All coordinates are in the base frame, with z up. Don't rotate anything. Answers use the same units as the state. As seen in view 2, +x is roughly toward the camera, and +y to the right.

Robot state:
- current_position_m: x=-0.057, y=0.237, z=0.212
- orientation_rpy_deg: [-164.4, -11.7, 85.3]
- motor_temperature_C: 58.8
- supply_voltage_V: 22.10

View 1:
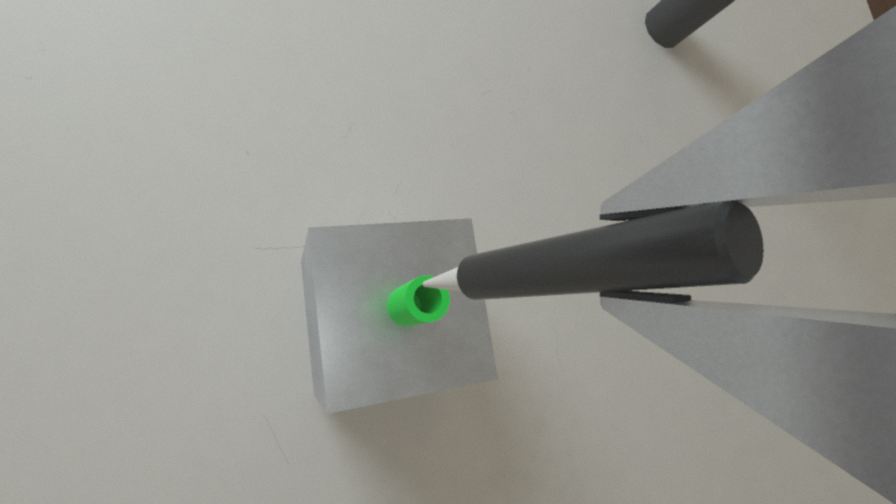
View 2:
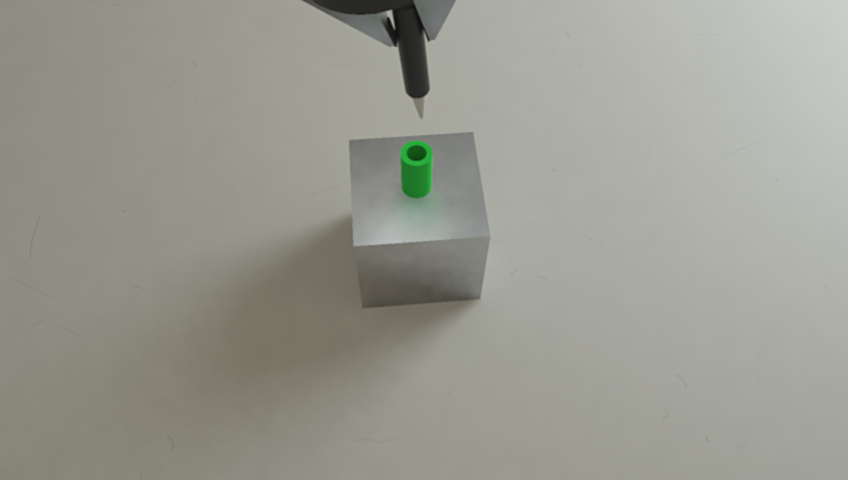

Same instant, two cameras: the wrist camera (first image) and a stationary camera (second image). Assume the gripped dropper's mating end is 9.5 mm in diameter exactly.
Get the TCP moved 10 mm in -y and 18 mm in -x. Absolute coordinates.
x=-0.075, y=0.227, z=0.212
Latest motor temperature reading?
58.8 C
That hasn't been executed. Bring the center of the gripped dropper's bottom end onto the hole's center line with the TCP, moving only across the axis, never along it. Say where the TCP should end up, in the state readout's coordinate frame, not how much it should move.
x=-0.049, y=0.233, z=0.212
